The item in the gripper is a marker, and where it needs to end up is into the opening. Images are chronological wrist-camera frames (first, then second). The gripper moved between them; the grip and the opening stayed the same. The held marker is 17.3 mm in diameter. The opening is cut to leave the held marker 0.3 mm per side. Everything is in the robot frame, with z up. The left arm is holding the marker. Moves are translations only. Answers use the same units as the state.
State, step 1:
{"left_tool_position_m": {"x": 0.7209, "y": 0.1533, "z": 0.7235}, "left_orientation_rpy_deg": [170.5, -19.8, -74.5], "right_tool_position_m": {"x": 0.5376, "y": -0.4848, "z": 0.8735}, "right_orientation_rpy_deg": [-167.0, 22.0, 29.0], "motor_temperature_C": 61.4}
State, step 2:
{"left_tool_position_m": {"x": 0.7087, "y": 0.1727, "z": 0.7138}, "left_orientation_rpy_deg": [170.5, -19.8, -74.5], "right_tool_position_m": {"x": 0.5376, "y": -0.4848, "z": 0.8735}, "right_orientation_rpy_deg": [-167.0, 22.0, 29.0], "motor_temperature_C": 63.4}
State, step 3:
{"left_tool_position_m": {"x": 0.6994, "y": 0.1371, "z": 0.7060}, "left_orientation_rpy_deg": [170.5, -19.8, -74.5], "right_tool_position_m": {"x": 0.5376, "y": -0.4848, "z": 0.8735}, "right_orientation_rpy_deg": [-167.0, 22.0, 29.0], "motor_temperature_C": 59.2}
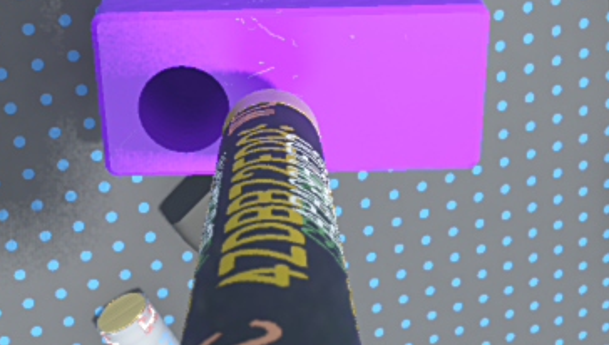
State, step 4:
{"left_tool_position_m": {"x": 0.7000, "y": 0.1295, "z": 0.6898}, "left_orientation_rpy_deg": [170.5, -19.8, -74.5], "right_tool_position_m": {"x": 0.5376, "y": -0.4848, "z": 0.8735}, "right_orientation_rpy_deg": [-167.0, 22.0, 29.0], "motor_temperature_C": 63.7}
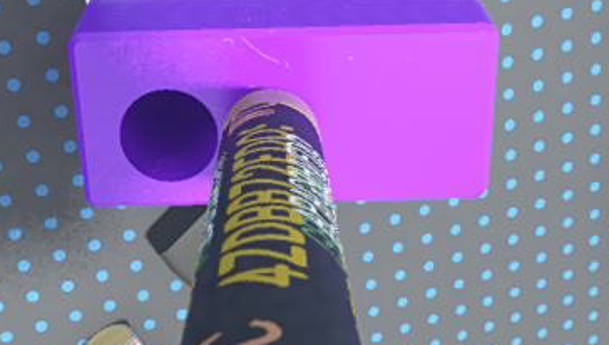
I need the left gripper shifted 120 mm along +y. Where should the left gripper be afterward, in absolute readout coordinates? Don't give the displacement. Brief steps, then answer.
Now at {"x": 0.7000, "y": 0.1295, "z": 0.6898}
Move by {"x": 0.0000, "y": 0.1200, "z": 0.0000}
x: 0.7000 + 0.0000 = 0.7000
y: 0.1295 + 0.1200 = 0.2495
z: 0.6898 + 0.0000 = 0.6898
=> {"x": 0.7000, "y": 0.2495, "z": 0.6898}
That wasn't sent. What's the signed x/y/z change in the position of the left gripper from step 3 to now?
{"x": 0.0006, "y": -0.0076, "z": -0.0162}
